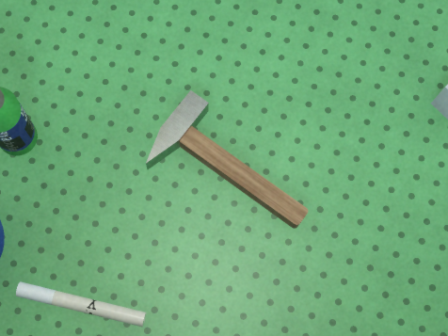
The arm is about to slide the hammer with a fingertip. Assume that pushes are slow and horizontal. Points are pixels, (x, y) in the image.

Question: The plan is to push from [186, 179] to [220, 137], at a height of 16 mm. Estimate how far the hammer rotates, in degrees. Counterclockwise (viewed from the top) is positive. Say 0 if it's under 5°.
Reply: 35

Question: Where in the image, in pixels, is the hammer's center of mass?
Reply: [184, 131]
